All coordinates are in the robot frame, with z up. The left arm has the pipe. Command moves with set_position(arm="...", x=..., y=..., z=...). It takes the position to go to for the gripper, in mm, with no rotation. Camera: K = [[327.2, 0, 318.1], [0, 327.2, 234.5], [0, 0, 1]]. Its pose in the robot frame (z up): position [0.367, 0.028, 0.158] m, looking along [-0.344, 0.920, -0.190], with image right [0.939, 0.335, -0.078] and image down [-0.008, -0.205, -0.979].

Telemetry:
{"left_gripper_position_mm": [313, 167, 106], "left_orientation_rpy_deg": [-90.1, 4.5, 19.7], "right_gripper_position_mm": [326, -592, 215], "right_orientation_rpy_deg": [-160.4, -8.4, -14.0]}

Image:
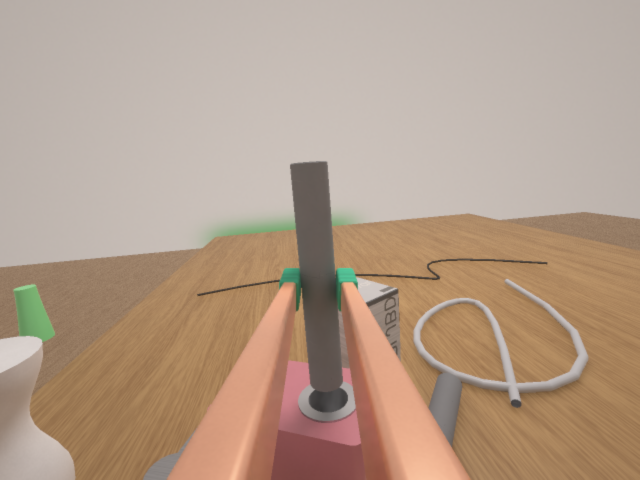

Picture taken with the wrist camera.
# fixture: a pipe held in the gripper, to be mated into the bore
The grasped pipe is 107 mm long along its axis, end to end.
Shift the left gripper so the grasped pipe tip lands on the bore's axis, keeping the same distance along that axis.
set_position(arm="left", x=312, y=169, z=106)
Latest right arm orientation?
[-160.4, -8.4, -14.0]
